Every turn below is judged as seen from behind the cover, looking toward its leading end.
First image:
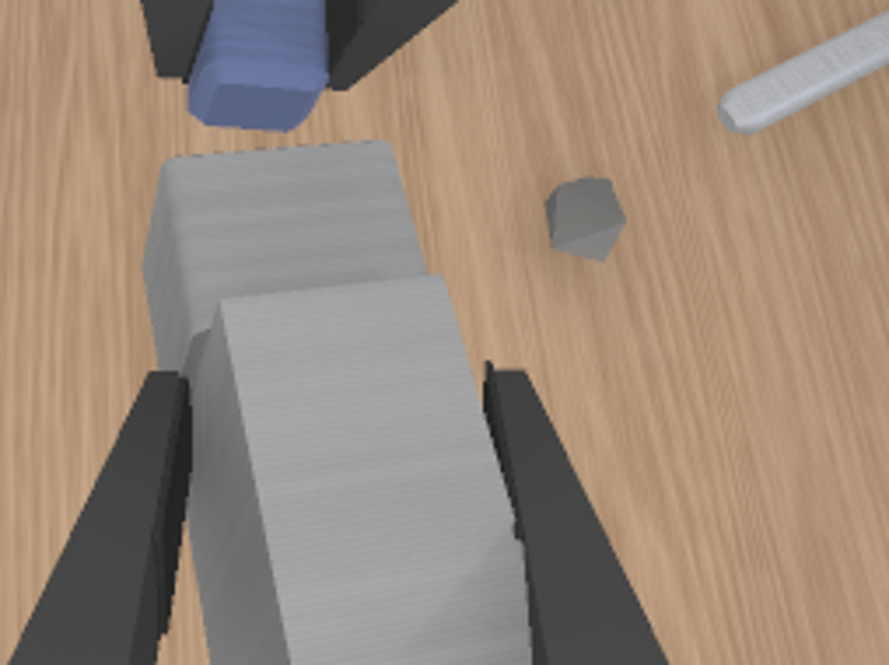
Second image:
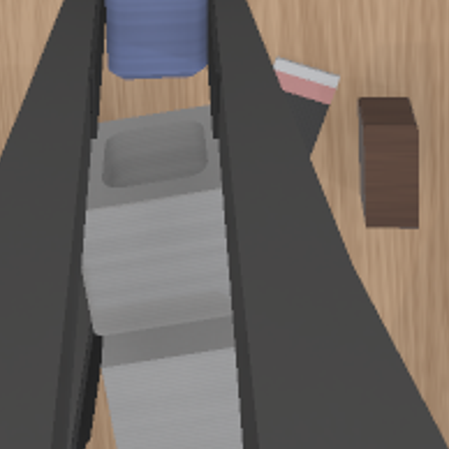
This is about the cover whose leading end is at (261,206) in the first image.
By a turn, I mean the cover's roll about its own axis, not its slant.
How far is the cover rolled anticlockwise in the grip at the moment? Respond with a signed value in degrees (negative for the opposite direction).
-12

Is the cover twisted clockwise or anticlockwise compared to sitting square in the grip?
Clockwise
